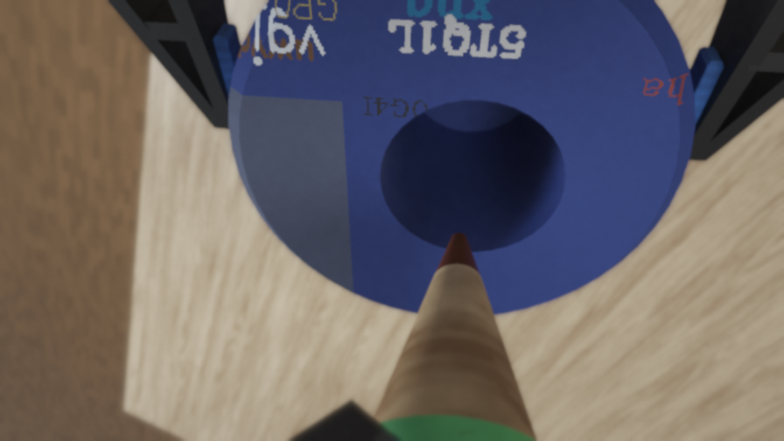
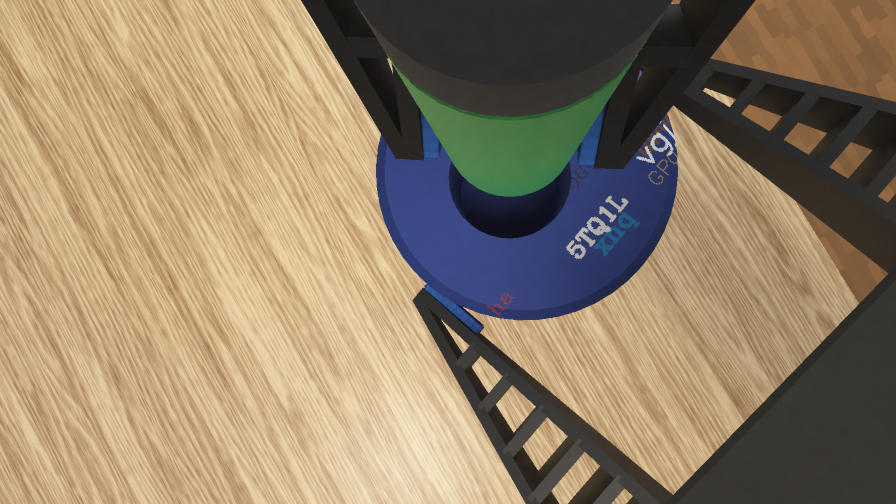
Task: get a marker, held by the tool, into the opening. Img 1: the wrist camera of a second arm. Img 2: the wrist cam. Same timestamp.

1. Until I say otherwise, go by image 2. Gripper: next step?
It's lined up and straight, so slide it straight in.

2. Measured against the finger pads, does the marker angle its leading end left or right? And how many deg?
1° right
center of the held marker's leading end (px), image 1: (459, 238)
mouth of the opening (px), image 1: (470, 183)
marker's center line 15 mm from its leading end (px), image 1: (455, 339)
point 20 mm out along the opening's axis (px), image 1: (468, 294)
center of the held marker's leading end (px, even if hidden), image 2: (509, 162)
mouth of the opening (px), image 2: (509, 177)
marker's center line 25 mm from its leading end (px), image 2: (510, 136)
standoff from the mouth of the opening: 10 mm
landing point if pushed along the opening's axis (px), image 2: (509, 170)
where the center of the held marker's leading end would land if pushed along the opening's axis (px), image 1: (461, 188)

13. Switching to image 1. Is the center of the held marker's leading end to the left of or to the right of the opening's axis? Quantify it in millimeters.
1 mm left

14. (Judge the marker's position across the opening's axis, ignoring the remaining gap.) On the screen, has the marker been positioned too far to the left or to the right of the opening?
It has been positioned too far to the left.

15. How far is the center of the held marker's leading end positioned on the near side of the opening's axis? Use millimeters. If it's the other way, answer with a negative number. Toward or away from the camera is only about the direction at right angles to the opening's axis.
-1

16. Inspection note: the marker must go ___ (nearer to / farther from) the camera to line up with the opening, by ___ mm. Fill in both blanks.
Nearer to, 1 mm
